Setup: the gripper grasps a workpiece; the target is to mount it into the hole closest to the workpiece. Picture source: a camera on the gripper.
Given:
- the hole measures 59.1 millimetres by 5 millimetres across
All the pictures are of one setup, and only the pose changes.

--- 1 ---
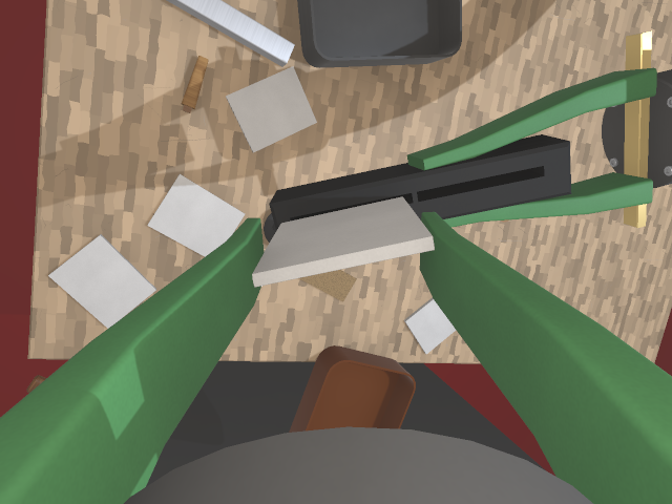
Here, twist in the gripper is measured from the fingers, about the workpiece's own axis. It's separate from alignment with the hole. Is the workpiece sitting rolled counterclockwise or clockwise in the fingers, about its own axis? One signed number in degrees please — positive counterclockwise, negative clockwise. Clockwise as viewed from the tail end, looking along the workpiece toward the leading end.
10.7
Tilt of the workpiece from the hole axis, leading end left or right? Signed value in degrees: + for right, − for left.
0.5
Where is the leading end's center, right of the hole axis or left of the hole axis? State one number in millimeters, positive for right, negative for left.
-4.3
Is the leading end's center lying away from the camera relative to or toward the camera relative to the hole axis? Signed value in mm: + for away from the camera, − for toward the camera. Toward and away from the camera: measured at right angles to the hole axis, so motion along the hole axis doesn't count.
1.0

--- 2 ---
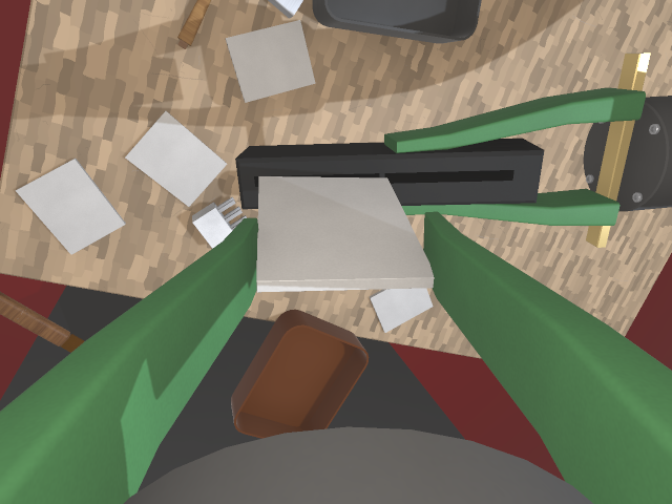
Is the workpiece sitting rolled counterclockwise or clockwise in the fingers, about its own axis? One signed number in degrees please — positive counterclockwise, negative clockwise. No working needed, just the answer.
-6.5
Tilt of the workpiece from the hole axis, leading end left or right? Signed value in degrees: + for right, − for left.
-12.5
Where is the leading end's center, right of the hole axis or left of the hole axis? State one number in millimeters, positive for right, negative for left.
3.6
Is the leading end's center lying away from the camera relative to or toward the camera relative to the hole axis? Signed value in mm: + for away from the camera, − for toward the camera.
-2.3

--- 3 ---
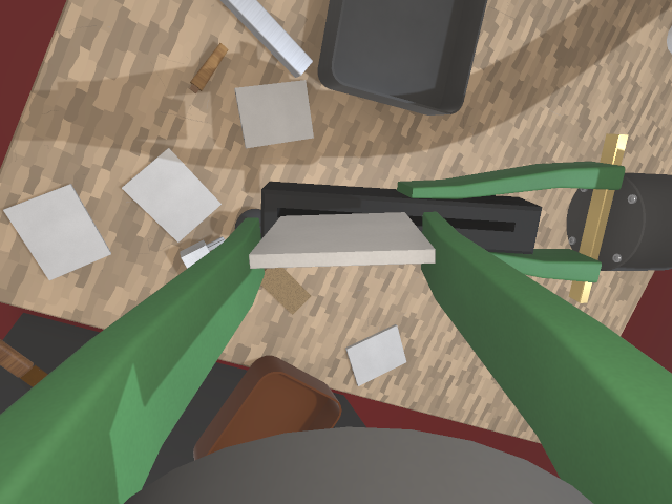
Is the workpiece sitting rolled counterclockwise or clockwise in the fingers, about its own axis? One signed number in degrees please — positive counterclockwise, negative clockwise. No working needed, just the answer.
0.0
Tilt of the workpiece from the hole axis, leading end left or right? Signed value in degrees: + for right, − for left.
1.8
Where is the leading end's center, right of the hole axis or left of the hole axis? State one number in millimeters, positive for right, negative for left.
3.0
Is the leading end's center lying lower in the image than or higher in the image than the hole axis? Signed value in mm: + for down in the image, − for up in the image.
-1.3
